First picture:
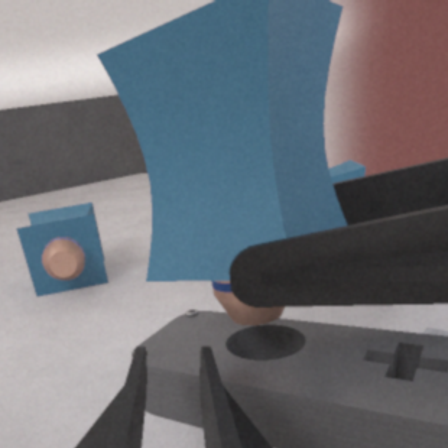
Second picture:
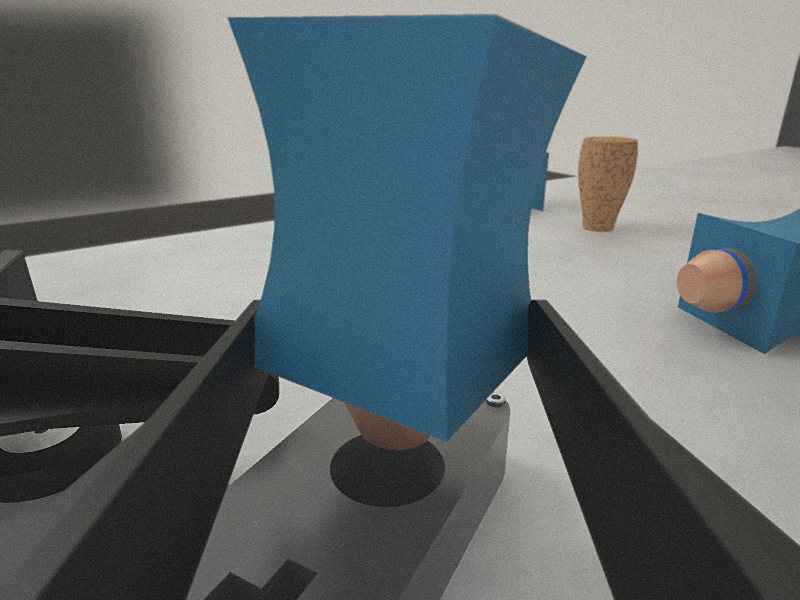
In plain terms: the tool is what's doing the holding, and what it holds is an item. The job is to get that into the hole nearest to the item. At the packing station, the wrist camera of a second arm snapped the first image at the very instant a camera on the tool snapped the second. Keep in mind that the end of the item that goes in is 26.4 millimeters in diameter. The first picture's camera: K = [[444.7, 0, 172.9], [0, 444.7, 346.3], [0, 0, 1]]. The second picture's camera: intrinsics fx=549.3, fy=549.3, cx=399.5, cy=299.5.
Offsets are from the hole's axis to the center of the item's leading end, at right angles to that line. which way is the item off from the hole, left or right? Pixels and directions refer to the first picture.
left

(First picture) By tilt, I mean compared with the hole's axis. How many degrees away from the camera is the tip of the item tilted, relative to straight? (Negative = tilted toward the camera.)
-4°

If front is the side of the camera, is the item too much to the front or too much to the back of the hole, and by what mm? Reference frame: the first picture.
Too much to the back, 1.6 mm.

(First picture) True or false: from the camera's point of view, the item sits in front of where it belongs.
False

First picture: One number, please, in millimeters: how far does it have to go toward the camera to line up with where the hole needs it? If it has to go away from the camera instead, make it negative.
+1.6 mm

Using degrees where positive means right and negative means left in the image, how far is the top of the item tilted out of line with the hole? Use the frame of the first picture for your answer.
-3°
